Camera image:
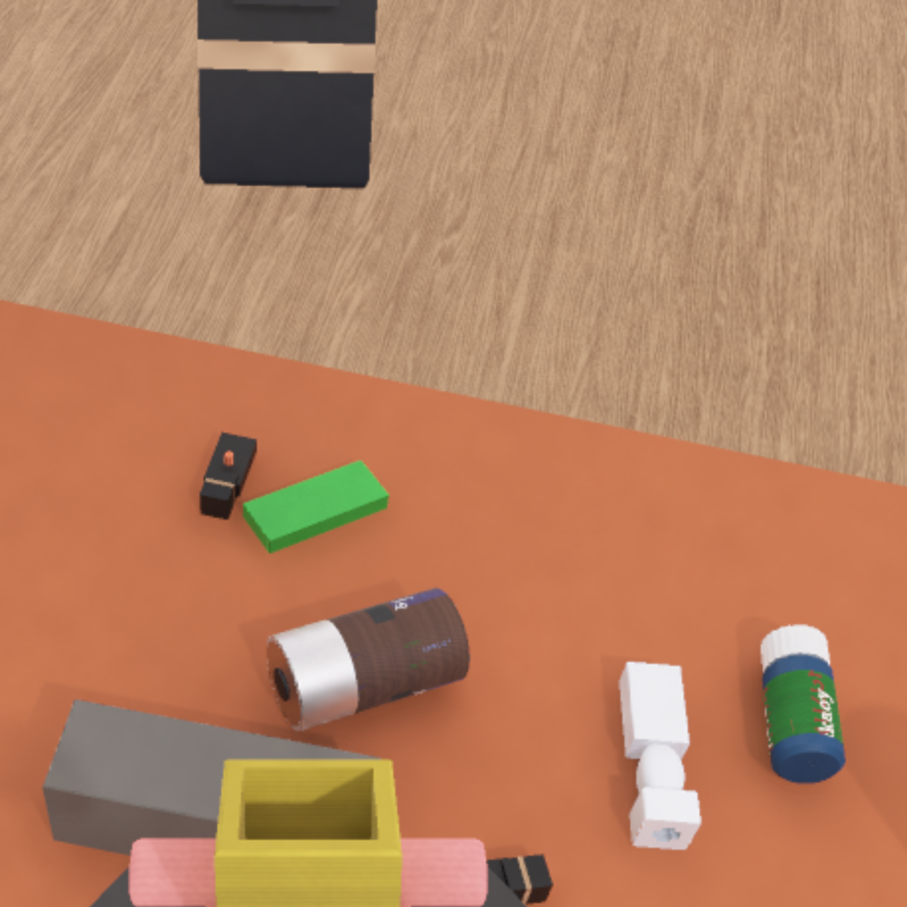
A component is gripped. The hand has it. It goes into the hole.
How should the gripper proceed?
Tilt the component's tail end 2° further from the camera, pivoting on its tip. Shift the component 1 mm to the right and 3 mm further from the camera. Then push it straight in.
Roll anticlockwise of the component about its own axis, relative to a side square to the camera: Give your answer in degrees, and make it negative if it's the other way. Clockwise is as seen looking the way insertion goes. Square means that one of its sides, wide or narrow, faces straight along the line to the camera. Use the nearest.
-2
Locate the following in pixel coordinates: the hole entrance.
(308, 802)
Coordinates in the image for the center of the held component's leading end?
(287, 173)
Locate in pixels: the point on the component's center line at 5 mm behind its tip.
(288, 94)
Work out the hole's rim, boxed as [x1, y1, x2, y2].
[237, 767, 378, 840]
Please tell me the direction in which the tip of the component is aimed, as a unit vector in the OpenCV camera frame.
[-0.02, 0.86, 0.51]
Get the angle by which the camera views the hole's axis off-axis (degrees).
58
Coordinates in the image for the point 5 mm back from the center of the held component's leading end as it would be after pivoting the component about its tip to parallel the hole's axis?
(286, 94)
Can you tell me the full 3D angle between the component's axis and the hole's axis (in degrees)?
3
